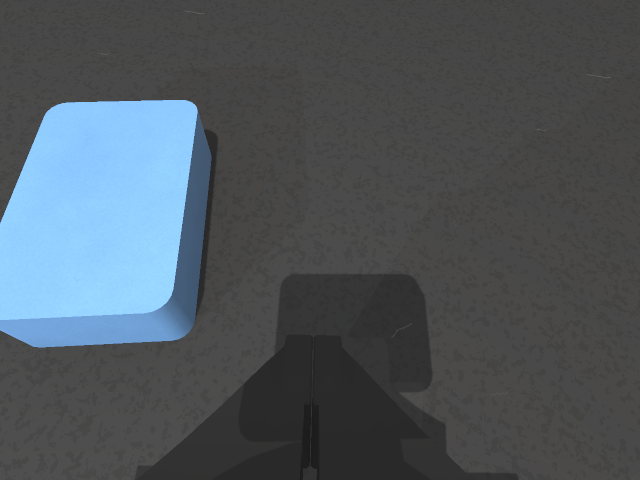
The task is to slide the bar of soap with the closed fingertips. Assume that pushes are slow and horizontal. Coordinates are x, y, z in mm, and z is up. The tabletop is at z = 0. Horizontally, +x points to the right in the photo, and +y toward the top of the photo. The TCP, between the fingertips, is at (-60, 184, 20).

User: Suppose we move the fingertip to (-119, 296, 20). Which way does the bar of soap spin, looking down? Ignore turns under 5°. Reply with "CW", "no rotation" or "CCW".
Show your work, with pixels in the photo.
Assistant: The push goes from (312, 365) to (171, 84).
In the photo, it goes mostly up.
The center of mass is at (116, 213). Projected to the push's height, it's at (107, 200).
The push's line passes right of the center of mass.
Pushing up, right of the center of mass, turns it counterclockwise.
Answer: CCW
